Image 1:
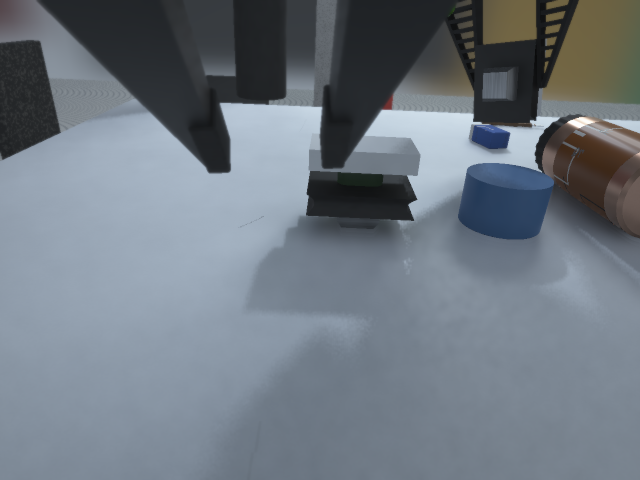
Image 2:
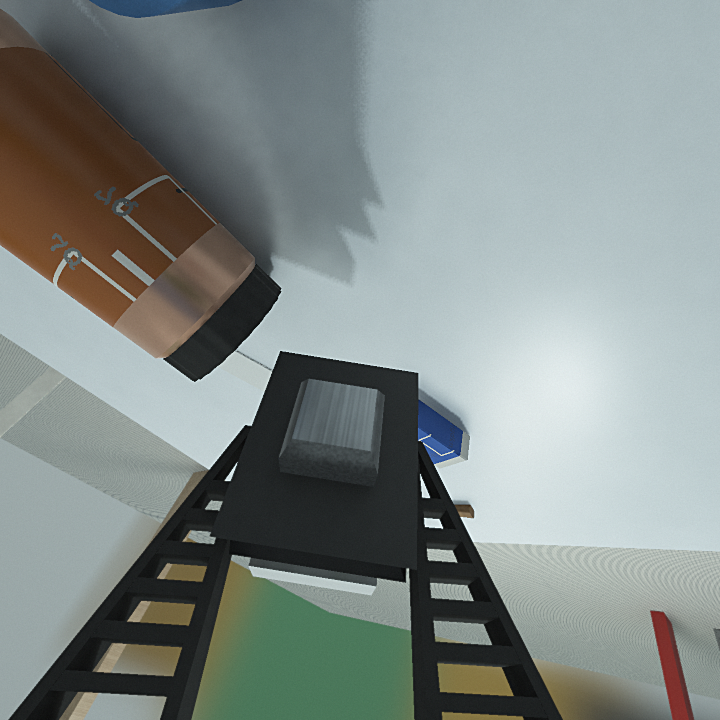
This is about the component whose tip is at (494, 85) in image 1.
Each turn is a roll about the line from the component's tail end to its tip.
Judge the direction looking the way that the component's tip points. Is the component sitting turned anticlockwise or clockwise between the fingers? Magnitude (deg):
anticlockwise, 4°
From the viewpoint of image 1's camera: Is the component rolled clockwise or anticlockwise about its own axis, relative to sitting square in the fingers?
clockwise
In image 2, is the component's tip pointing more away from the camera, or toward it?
toward
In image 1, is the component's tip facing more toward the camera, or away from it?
toward
